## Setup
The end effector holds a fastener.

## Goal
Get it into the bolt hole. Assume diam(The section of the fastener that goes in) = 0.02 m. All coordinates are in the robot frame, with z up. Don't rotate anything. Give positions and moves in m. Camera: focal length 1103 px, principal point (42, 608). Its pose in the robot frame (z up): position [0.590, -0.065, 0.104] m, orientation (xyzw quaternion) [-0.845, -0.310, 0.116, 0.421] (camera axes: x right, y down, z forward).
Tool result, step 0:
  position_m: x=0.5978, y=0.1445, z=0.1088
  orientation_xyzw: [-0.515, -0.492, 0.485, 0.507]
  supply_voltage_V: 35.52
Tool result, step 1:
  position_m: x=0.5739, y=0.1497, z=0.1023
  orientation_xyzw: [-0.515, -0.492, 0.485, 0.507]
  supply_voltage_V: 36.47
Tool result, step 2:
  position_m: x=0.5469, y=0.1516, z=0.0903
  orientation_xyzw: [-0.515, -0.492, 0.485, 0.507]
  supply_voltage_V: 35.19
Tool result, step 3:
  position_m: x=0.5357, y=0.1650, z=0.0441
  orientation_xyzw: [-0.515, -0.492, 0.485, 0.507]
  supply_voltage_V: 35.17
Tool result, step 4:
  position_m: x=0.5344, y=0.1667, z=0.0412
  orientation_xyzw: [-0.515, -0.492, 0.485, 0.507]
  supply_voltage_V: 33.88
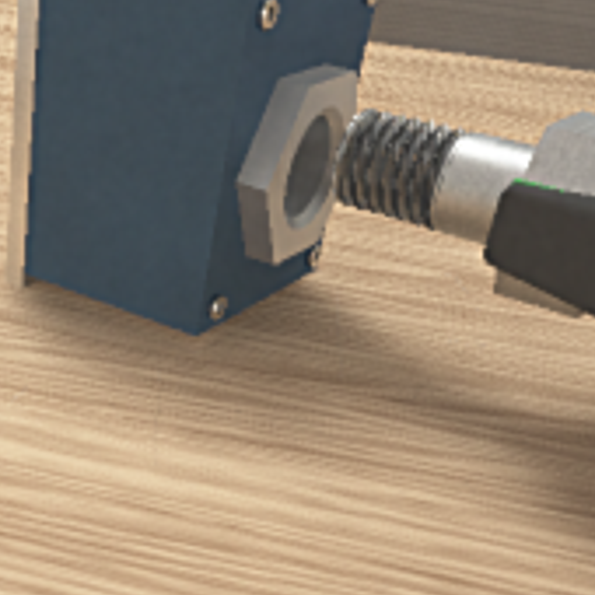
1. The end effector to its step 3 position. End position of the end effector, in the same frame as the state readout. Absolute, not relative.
x=0.5357, y=0.1650, z=0.0441
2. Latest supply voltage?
33.88 V
